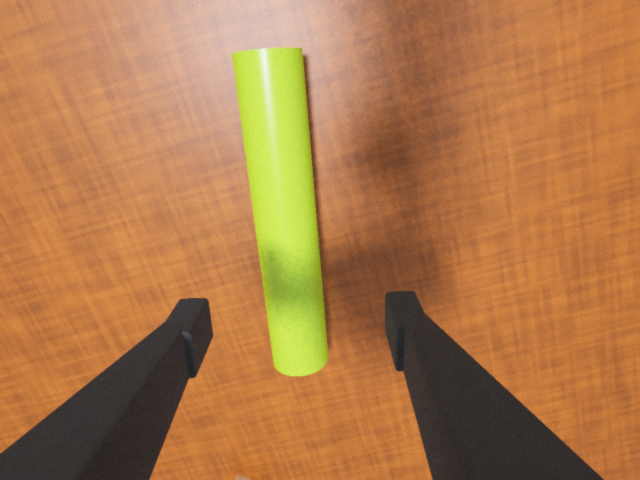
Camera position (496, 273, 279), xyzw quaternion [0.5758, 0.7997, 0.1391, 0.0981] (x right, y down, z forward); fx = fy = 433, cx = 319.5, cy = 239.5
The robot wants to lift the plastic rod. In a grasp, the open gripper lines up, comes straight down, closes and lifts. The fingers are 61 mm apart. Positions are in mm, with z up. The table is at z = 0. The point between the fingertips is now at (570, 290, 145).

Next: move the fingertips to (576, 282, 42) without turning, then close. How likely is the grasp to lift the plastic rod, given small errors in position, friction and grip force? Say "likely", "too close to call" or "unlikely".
unlikely
